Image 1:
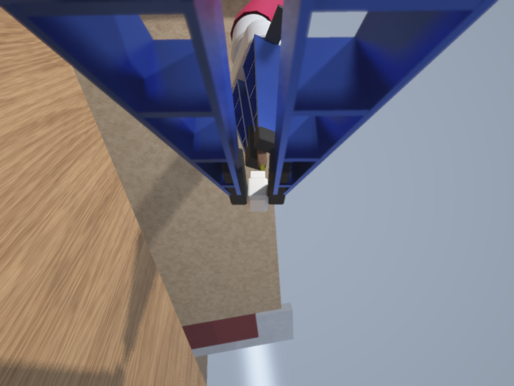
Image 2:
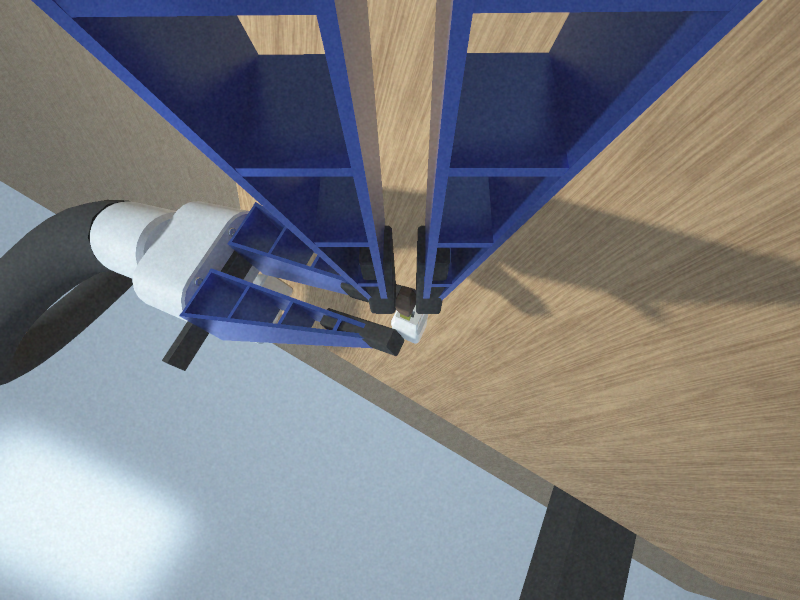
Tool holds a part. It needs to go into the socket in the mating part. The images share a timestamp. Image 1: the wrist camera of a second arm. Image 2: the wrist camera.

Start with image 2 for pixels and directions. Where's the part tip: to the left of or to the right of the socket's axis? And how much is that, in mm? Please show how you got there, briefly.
Tip at (406, 316), socket at (409, 312)
Gap along the axis ≈ 3.9 mm
Pushed straight in, it lands at (406, 319)
Its miss has a component of 3.5 px to the left
Scale that way ≈ 2.43 px/mm
Offset = 3.5 / 2.43 = 1.4 mm
Final answer: 1.4 mm left
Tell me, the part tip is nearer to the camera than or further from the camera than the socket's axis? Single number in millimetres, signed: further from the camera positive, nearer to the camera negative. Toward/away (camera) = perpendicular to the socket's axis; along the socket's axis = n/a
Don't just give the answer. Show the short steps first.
Image 2: tip at (406, 316), socket at (409, 312)
Image 1: tip at (262, 172), socket at (257, 177)
Let g be the gap along the axis, d the offset away from image 2's camera, and s the offset to the right in image 2
s ≈ -1.4 mm
In image 2 it looks -1.6 mm out along the axis: 0.32 g + 0.95 d + 0.01 s = -1.6
In image 1 it looks 2.7 mm out along the axis: 0.67 g + 0.3 d - 0.68 s = 2.7
Solving: g = 4.0 mm, d = -3.0 mm
Final answer: -3.0
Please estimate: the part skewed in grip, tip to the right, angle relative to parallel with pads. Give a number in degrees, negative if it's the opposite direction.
0
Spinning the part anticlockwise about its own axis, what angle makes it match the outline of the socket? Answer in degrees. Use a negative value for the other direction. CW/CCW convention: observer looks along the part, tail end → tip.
1
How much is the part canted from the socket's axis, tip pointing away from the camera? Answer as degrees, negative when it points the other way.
-2
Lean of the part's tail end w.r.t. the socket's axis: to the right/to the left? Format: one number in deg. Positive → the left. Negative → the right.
0
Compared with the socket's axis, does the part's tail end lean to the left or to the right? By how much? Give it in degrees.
0°
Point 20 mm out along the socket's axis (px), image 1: (257, 157)
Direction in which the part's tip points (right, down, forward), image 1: [0.03, 0.72, -0.69]
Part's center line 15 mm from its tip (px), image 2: (405, 302)
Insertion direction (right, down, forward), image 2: [0.02, 0.35, 0.94]
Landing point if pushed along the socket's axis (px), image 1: (263, 177)
